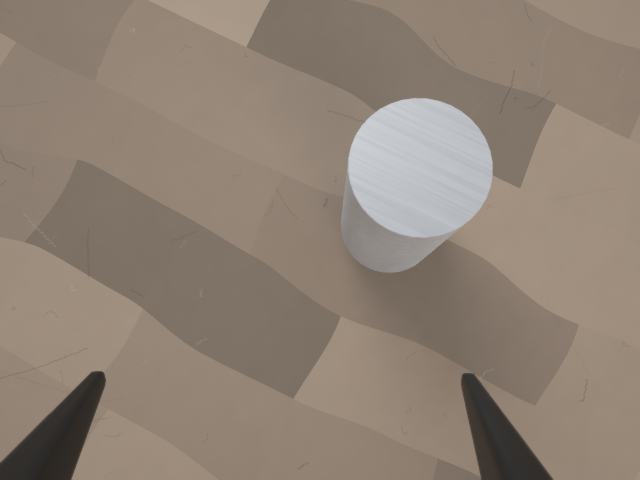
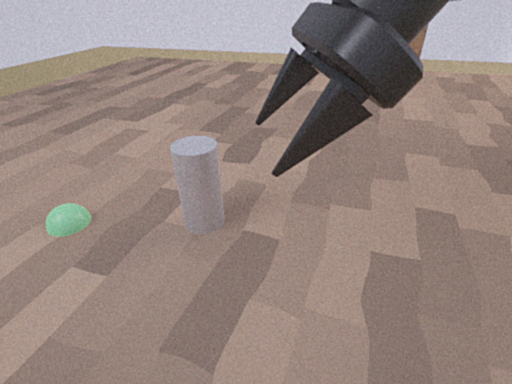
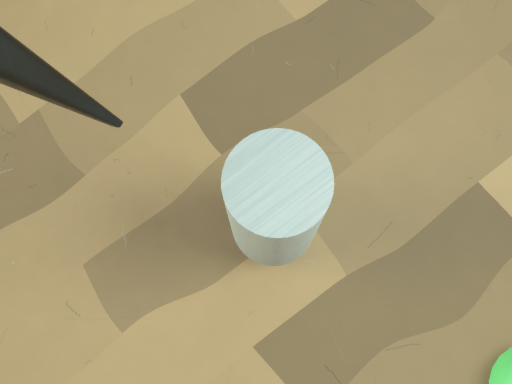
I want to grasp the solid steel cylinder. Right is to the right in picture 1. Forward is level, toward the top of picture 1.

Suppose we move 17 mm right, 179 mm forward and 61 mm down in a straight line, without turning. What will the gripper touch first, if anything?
The solid steel cylinder
